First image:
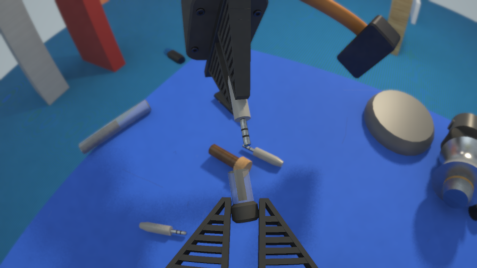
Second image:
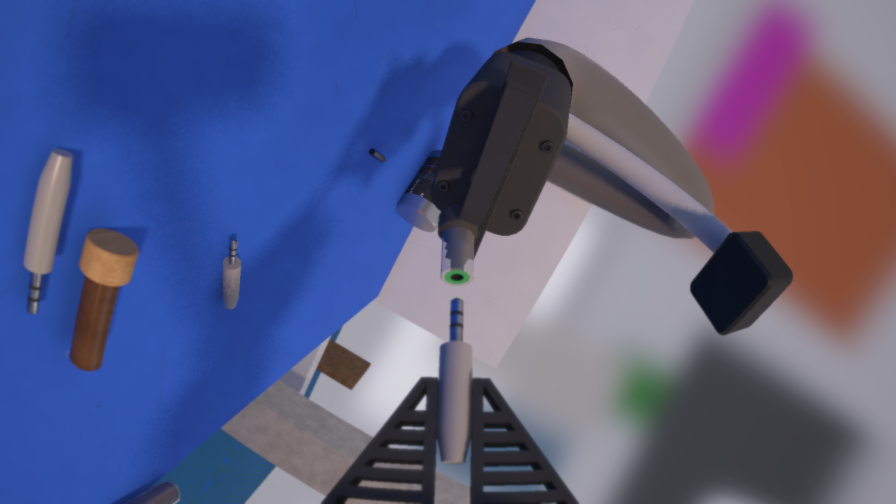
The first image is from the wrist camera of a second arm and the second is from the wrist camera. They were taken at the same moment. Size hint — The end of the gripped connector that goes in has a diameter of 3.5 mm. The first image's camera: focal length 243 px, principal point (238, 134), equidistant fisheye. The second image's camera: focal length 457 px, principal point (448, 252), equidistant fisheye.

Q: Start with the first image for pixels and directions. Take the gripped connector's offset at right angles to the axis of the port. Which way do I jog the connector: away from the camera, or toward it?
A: toward
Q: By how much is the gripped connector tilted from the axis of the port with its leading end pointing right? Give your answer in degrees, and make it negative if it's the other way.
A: 0
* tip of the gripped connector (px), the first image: (247, 145)
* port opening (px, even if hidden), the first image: (238, 171)
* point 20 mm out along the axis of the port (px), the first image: (231, 131)
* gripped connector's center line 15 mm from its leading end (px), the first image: (242, 117)
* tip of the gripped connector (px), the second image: (457, 299)
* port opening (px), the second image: (457, 277)
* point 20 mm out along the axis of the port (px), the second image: (455, 339)
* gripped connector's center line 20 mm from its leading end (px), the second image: (455, 370)
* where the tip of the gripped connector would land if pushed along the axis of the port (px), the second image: (457, 264)
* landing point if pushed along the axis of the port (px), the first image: (251, 169)
